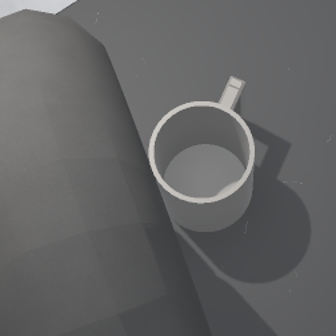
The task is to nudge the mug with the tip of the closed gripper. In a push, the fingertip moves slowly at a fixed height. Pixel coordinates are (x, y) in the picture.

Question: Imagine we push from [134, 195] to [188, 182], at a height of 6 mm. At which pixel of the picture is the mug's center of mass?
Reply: [207, 165]

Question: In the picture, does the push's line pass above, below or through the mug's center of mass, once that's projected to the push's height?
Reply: Through it

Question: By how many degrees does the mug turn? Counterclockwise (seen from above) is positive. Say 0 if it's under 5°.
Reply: 0
